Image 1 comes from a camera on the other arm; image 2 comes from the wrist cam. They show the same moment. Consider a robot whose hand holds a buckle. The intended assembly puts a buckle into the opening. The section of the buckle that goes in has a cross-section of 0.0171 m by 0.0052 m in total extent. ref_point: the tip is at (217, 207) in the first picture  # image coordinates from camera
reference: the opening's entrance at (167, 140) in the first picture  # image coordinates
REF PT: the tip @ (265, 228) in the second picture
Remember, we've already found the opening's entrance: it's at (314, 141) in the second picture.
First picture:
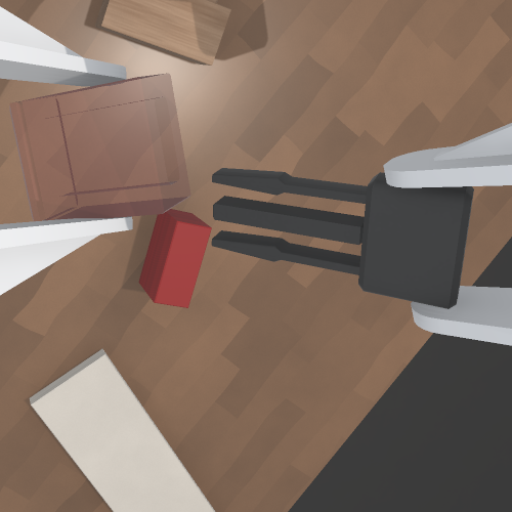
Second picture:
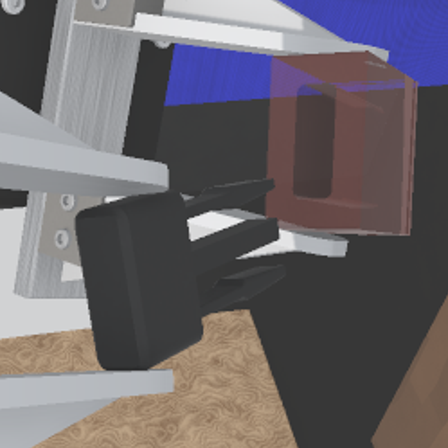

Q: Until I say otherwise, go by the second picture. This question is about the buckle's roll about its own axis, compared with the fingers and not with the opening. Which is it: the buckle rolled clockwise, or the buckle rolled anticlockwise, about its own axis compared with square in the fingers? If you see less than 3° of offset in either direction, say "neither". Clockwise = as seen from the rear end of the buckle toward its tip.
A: neither
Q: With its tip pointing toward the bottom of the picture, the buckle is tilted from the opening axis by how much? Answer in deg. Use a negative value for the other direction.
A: -13
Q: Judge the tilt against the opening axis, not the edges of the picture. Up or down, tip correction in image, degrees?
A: Down 13°
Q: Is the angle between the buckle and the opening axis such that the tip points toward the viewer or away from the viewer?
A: Toward
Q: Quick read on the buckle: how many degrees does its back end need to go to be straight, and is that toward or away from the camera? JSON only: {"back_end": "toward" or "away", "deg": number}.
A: {"back_end": "toward", "deg": 2}
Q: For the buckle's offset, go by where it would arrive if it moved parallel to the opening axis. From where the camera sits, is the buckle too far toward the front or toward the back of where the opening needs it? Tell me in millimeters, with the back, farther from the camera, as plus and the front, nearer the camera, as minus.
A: +1.2 mm
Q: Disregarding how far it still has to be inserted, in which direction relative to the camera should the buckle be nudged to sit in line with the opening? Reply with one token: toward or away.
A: toward
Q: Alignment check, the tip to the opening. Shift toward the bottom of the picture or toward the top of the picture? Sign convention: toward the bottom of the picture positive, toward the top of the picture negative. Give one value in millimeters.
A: -15.0
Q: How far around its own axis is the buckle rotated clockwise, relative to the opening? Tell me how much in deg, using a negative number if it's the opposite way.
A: -5
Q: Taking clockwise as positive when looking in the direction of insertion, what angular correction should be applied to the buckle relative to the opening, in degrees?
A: 5°
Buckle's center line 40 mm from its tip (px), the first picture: (437, 243)
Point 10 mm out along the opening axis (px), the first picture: (211, 134)
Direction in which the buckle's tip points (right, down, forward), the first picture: [-0.84, -0.13, 0.52]
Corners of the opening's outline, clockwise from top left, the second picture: (297, 84), (336, 82), (331, 199), (292, 198)
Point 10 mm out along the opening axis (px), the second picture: (293, 134)
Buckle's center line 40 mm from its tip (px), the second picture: (125, 286)
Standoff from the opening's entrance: 10.0 mm
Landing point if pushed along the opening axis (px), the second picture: (287, 230)
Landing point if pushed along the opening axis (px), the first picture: (172, 210)
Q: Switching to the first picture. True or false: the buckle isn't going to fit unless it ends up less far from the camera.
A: False
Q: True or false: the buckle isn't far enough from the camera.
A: True
